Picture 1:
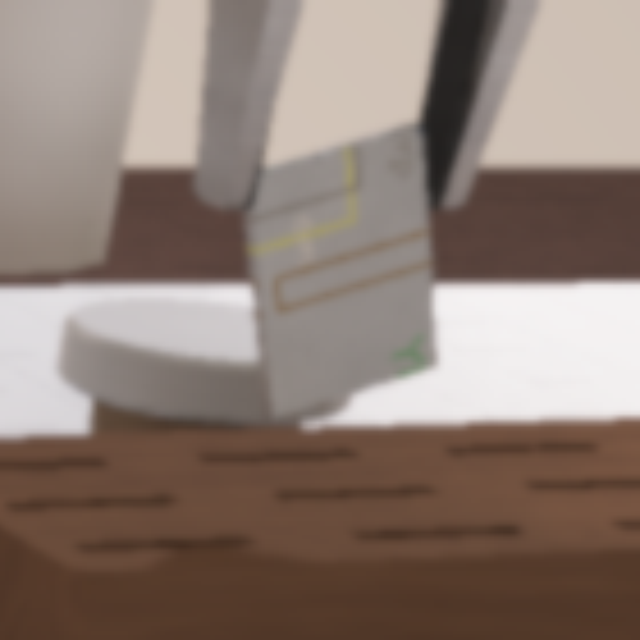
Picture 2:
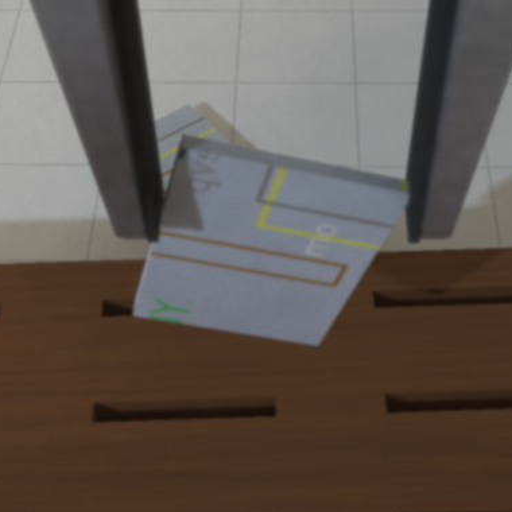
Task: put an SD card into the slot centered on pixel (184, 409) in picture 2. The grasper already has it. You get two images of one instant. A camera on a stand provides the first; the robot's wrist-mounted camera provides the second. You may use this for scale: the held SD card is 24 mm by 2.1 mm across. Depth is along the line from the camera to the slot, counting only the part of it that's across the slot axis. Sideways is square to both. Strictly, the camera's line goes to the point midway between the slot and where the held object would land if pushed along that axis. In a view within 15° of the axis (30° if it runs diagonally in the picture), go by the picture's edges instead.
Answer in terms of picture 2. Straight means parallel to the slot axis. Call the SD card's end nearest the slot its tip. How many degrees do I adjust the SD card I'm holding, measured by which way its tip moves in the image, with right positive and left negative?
15°
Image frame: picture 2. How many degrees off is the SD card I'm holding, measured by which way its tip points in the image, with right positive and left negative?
-15°
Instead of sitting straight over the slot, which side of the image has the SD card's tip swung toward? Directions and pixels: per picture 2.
Left
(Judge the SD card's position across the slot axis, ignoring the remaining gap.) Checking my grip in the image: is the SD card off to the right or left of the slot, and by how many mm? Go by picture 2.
Right, 6.9 mm
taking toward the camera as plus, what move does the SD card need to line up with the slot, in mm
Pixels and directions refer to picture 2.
+2.4 mm
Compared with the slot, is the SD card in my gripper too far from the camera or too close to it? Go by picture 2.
It's too far from the camera.
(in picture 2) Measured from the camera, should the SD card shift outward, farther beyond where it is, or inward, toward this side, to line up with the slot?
Inward
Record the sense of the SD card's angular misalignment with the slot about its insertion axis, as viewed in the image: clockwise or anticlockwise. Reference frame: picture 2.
clockwise
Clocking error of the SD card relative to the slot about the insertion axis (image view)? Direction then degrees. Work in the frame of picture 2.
CW 3 deg
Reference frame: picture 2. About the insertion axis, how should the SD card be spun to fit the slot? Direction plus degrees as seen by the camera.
CCW 3°
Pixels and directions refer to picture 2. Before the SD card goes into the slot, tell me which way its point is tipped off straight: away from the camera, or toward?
Away
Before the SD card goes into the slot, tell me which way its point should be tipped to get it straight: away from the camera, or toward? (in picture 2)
Toward
